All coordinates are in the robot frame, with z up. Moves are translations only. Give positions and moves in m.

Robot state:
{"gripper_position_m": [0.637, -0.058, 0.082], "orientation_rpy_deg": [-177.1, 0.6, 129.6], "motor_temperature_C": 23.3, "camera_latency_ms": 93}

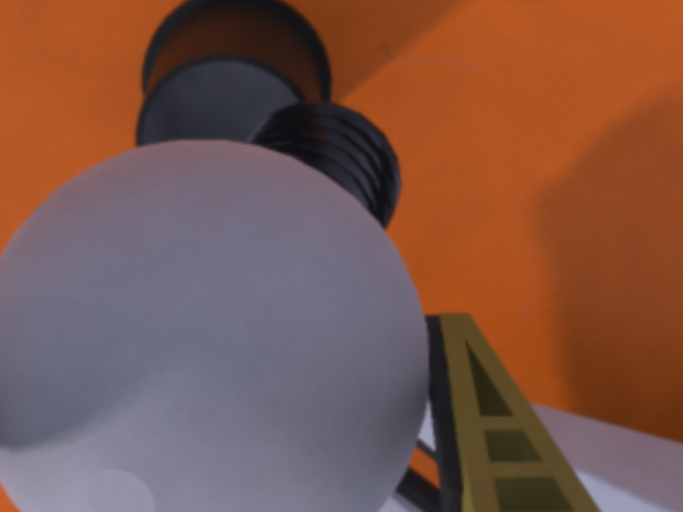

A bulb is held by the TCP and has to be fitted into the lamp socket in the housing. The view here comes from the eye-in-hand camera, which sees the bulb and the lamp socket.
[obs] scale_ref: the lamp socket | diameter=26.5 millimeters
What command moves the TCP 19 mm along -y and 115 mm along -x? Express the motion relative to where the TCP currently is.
[-0.115, -0.019, 0.000]
